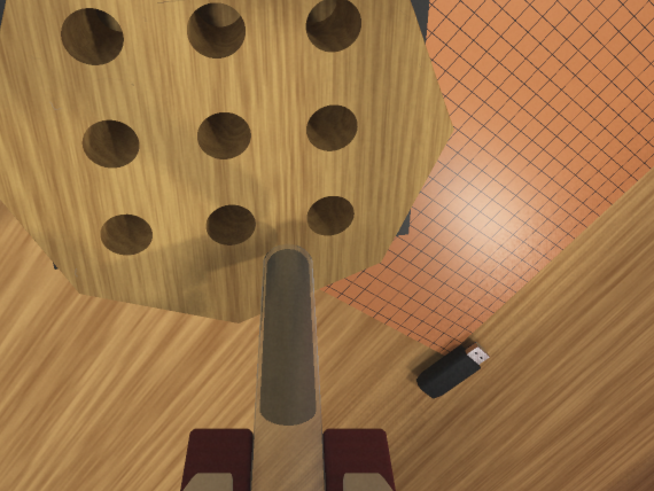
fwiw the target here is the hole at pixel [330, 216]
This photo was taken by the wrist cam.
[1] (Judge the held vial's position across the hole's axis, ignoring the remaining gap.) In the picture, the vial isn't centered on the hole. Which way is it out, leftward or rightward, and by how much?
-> Leftward, 13.1 mm
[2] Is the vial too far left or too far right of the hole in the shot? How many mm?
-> Left, 13.1 mm
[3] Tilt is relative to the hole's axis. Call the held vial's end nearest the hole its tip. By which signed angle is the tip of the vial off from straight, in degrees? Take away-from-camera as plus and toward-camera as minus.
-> -4°
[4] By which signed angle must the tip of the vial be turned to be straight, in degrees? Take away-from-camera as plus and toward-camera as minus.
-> +4°
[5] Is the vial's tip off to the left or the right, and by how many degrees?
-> The right, 7°
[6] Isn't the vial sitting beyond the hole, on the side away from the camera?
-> Yes
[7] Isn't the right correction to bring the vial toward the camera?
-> Yes
